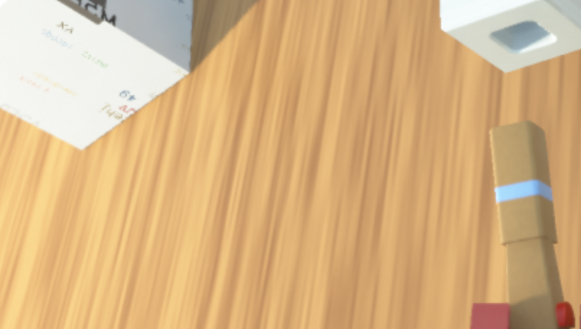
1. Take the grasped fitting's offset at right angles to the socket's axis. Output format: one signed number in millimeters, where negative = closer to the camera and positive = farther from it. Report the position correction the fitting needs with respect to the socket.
-1

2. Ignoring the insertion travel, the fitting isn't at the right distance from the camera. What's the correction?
Bring it closer to the camera.

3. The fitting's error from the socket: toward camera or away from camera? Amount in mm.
Away from camera, 1 mm.

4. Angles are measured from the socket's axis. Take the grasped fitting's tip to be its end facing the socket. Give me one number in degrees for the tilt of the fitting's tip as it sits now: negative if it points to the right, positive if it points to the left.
+4°

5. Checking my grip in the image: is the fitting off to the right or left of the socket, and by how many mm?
Left, 1 mm

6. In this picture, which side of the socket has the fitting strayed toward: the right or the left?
It has strayed toward the left.

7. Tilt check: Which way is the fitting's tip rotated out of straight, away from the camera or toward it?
The tip is rotated 7° toward the camera.

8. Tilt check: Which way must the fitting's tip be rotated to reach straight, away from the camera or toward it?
The tip must be rotated 7° away from the camera.
